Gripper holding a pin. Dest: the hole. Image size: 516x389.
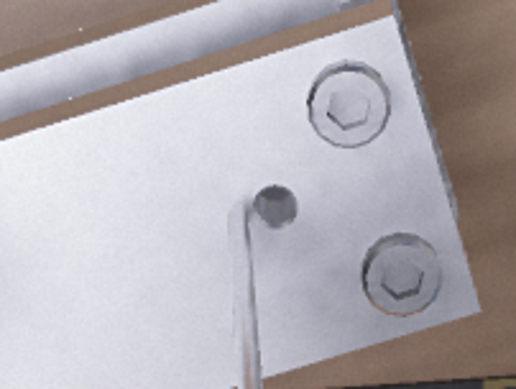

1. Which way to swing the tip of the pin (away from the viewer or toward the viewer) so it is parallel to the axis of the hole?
away
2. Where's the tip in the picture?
(236, 201)
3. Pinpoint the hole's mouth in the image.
(275, 207)
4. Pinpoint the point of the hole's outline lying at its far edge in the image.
(275, 225)
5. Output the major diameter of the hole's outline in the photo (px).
38 px
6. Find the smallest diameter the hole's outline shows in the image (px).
37 px
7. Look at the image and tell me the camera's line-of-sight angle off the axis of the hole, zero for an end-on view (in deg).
17°
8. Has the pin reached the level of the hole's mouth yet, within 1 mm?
yes
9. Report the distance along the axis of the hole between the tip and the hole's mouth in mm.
0.2 mm
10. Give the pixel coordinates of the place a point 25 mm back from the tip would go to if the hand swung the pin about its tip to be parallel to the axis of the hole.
(233, 304)
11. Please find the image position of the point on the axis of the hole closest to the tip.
(275, 207)
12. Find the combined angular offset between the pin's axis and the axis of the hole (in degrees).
11°
